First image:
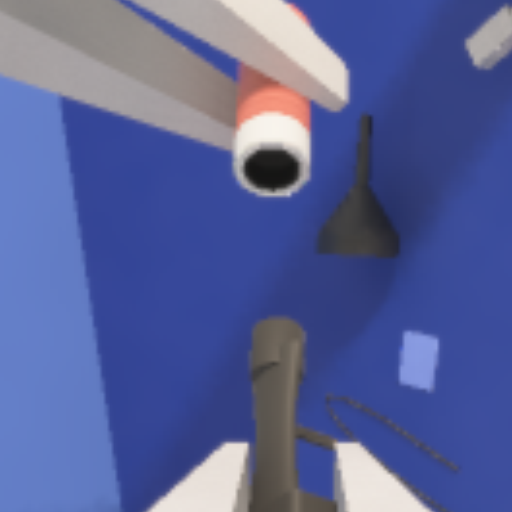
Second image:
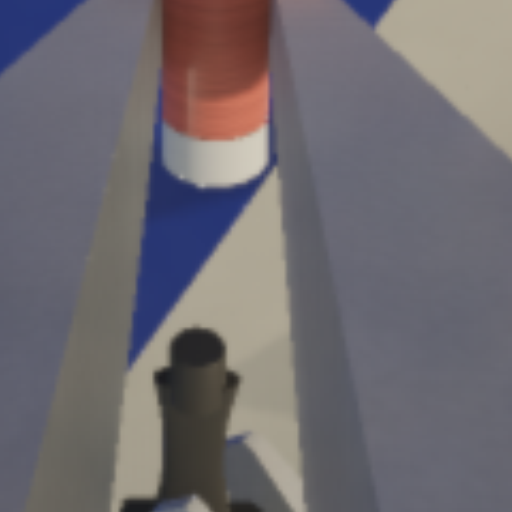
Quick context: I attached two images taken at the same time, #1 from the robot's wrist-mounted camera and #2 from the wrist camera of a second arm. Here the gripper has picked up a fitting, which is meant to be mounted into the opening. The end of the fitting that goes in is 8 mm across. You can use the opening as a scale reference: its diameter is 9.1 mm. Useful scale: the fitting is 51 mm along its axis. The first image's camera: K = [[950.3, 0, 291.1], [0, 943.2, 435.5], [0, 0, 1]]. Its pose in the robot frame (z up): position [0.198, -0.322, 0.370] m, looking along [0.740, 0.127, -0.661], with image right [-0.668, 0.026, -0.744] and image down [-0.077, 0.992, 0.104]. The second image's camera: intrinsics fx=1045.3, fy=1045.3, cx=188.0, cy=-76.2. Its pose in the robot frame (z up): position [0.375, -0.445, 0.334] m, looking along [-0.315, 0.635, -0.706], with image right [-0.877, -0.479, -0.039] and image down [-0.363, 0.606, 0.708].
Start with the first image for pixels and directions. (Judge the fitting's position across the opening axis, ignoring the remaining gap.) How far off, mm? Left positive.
-2 mm
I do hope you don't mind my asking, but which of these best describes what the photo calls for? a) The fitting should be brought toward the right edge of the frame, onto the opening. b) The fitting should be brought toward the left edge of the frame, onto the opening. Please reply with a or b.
b
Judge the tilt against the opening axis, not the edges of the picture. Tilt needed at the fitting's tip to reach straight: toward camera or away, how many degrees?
Away, 1.8°
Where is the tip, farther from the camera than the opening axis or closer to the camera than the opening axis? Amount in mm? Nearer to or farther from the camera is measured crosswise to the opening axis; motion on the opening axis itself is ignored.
farther, 3 mm
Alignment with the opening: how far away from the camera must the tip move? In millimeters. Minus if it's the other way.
-3
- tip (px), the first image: (278, 331)
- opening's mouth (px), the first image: (272, 170)
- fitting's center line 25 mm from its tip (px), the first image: (273, 476)
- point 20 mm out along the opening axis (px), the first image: (269, 259)
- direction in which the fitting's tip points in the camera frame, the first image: [0.02, -0.87, 0.50]
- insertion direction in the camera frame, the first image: [0.01, -0.85, 0.52]
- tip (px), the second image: (198, 346)
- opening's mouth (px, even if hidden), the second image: (214, 158)
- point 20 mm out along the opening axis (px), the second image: (213, 292)
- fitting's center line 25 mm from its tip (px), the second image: (192, 485)
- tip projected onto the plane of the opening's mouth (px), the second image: (198, 145)
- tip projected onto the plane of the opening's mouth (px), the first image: (281, 185)
